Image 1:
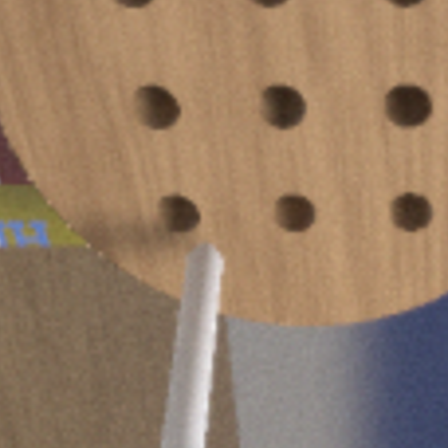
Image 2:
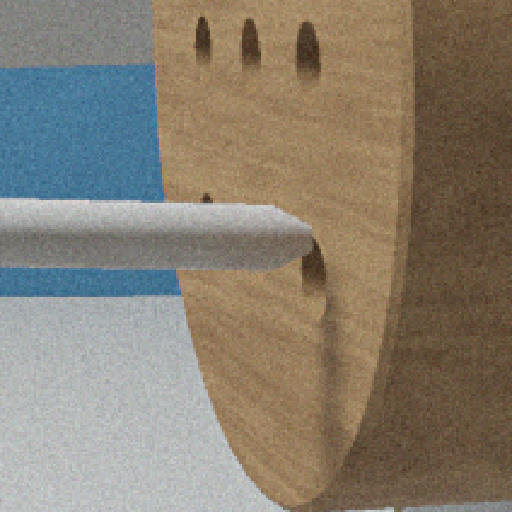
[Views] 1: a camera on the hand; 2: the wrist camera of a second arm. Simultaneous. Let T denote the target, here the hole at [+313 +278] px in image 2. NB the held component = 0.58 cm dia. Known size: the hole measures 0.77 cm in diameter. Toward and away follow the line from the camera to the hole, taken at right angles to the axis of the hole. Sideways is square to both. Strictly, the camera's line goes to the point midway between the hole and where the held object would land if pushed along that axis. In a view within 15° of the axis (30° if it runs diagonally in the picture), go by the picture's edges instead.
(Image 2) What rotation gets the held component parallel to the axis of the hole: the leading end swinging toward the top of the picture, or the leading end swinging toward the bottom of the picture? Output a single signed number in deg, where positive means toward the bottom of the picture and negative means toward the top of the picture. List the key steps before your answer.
Leading end at (308, 239)
20 mm back along its center line: (88, 234)
If it were straight, that would be at (84, 249)
The difference has a component of 14.1 px toward the top of the picture
At about 11.63 px/mm, that's 14.1 / 11.63 = 1.2 mm
Its tail end leans asin(1.2 / 20) = 3° that way, so its leading end points toward the bottom of the picture
=> -3
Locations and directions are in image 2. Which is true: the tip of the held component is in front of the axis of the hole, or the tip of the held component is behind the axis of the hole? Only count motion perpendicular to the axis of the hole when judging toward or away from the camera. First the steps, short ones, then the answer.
Image 2: leading end at (308, 239), hole at (313, 278)
Image 1: leading end at (206, 247), hole at (176, 214)
Let g be the gap along the axis, d the offset away from image 2's camera, and s the offset downward in image 2
s ≈ -3.5 mm
In image 2 it looks 0.2 mm out along the axis: 0.96 g + 0.29 d = 0.2
In image 1 it looks 3.8 mm out along the axis: 0.59 g - 0.68 d + 0.44 s = 3.8
Solving: g = 2.0 mm, d = -6.1 mm
=> In front
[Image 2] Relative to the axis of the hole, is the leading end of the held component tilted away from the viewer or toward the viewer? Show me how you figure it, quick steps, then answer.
Leading end at (308, 239)
20 mm back along its center line: (88, 234)
If it were straight, that would be at (84, 249)
The difference has a component of 3.6 px toward the viewer
At about 2.04 px/mm, that's 3.6 / 2.04 = 1.8 mm
Its tail end leans asin(1.8 / 20) = 5° that way, so its leading end points away from the viewer
=> Away
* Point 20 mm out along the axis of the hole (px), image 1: (153, 286)
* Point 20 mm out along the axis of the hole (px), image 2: (97, 289)
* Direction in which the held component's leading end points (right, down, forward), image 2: [0.98, 0.04, 0.19]
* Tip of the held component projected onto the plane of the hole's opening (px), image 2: (330, 237)
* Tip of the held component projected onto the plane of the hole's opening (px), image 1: (208, 240)
